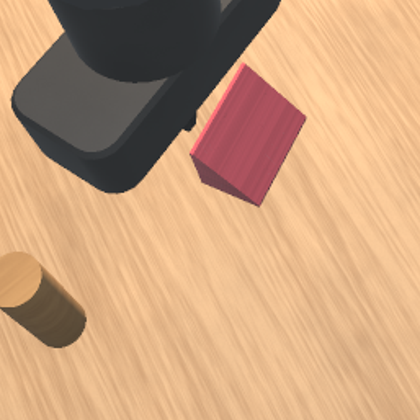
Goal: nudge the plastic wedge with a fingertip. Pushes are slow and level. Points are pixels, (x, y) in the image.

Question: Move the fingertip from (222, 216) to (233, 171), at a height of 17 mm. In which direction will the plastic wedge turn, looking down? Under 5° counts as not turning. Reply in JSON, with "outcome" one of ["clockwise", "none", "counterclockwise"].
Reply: {"outcome": "none"}
